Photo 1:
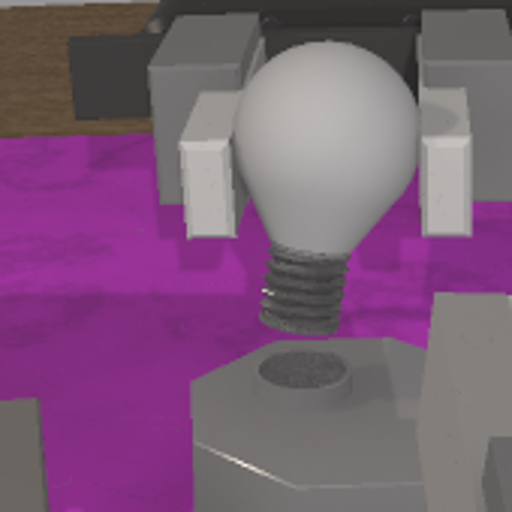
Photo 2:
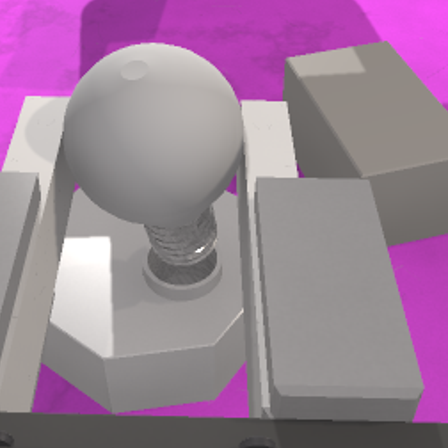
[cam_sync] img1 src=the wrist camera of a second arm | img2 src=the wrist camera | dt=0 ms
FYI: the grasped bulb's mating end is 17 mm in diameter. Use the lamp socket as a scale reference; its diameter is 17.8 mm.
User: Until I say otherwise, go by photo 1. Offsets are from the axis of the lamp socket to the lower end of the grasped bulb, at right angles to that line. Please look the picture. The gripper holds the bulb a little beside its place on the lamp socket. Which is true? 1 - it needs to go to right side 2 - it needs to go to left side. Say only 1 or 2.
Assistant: 1
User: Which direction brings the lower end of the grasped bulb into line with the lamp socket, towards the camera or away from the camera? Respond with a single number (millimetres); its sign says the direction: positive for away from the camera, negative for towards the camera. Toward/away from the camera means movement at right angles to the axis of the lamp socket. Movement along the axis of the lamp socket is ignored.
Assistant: -2
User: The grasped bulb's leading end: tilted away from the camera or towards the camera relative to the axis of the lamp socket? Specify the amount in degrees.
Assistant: Towards, 9°
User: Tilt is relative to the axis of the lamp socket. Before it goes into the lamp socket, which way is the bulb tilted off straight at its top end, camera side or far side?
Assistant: Far side
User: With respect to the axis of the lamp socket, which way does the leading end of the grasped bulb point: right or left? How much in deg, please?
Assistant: Left, 8°
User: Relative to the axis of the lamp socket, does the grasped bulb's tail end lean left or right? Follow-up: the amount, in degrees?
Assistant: Right, 8°
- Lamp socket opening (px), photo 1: (302, 369)
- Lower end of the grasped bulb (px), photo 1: (298, 323)
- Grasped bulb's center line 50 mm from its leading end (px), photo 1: (335, 79)
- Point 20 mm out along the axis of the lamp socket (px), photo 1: (302, 278)
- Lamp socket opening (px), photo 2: (182, 258)
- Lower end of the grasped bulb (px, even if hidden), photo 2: (185, 238)
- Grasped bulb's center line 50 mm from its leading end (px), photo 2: (142, 96)
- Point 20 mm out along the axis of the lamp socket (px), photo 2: (179, 201)
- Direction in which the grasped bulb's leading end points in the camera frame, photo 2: [0.17, 0.63, 0.75]
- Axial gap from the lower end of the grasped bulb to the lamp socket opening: 9 mm
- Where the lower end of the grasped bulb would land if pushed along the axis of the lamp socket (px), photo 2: (186, 263)
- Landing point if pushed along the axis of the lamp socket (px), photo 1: (298, 365)
